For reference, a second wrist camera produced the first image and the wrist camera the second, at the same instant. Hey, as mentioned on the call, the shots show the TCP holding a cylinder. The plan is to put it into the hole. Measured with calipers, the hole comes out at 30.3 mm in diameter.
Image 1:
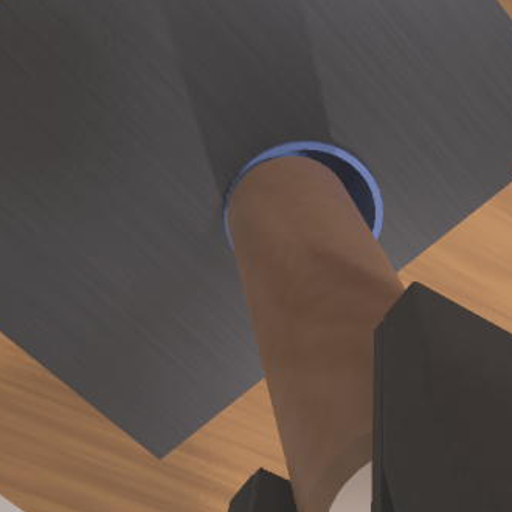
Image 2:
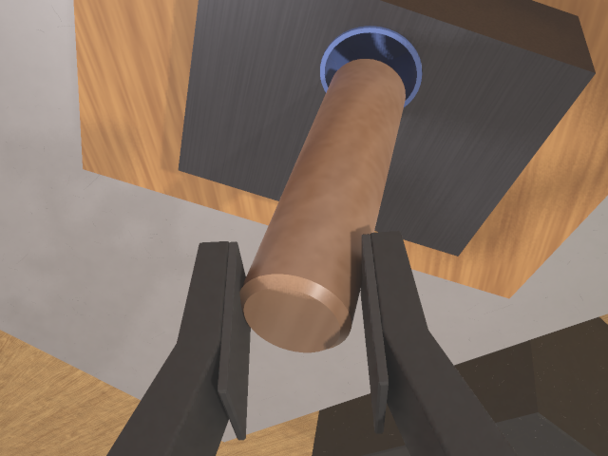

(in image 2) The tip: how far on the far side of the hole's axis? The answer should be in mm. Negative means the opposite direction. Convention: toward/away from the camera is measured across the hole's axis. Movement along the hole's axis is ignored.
4.5

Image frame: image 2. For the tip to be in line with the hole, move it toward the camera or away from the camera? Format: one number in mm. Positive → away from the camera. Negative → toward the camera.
-4.5

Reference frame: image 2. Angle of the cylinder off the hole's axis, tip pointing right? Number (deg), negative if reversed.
4.5

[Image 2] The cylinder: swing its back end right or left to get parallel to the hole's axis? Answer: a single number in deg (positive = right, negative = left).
4.5
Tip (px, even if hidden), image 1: (287, 210)
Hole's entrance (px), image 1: (304, 217)
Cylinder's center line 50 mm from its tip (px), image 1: (334, 323)
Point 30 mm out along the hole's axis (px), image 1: (315, 281)
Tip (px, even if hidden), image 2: (368, 91)
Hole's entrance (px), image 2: (370, 75)
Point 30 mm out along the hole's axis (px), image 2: (360, 131)
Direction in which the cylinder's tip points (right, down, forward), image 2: [0.24, -0.67, 0.71]
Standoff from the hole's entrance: 2.5 mm
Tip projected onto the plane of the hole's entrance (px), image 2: (368, 87)
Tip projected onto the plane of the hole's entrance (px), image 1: (287, 206)

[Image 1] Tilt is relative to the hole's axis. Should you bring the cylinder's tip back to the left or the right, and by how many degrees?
The right, 5.7°

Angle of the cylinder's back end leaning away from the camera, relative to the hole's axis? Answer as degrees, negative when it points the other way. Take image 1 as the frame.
-0.6
